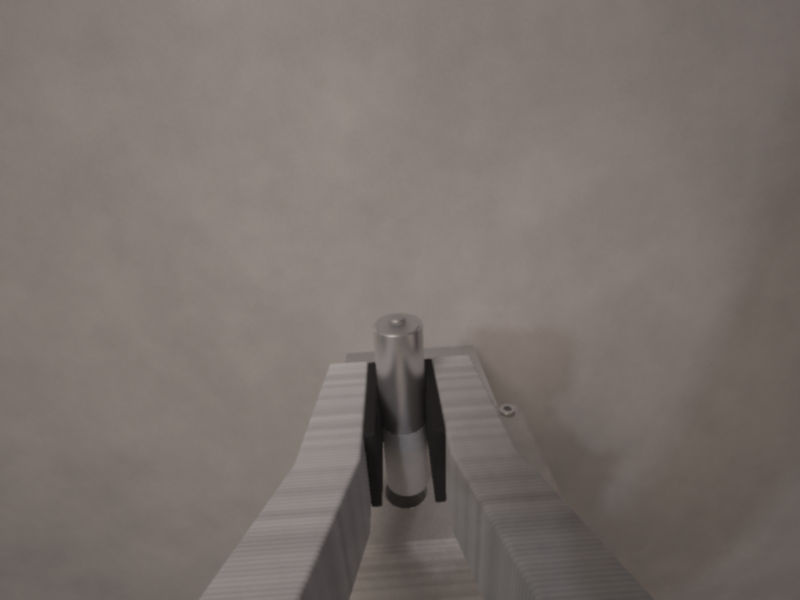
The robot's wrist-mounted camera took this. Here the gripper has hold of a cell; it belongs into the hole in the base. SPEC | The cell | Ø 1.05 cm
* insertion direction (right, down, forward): [0.05, 0.92, 0.40]
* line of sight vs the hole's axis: 40.8°
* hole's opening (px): (406, 487)
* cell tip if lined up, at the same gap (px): (404, 467)
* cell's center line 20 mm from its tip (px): (403, 415)
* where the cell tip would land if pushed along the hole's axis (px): (409, 499)
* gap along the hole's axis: 7.3 mm
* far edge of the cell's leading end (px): (406, 463)
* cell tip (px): (407, 479)

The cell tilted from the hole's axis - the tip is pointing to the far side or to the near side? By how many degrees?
0.0°

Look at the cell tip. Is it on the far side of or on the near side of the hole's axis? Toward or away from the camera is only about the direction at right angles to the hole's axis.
near side

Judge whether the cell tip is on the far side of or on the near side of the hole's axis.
near side
